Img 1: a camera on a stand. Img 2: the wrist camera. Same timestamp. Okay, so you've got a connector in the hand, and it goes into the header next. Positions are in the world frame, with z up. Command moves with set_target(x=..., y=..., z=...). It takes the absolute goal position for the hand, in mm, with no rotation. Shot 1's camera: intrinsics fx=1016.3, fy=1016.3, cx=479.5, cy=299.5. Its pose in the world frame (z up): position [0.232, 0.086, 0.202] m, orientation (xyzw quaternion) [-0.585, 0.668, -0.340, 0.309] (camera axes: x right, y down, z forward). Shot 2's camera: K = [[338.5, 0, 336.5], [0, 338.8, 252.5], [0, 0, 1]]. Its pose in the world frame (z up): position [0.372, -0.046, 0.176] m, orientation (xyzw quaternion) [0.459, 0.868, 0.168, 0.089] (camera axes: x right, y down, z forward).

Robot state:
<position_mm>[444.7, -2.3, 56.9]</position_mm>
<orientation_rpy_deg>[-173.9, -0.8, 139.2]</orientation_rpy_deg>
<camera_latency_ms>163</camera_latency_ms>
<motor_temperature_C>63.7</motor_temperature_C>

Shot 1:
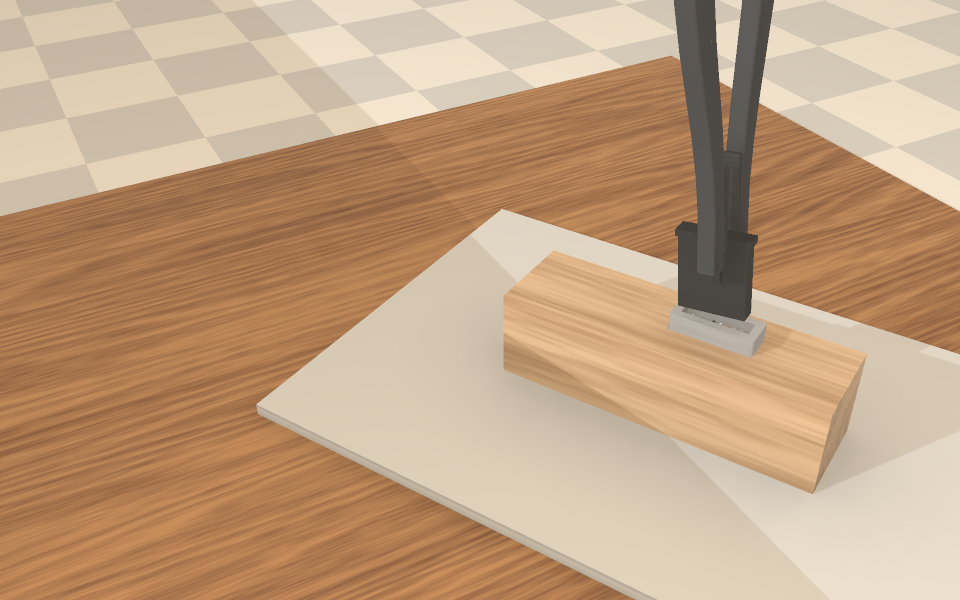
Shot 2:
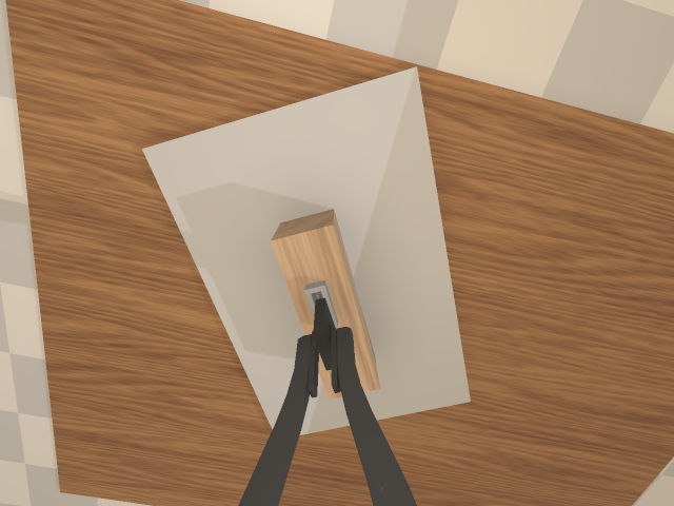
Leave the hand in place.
set_target(x=444.7, y=-2.3, z=56.9)
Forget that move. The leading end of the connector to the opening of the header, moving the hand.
set_target(x=445.8, y=-4.2, z=53.2)
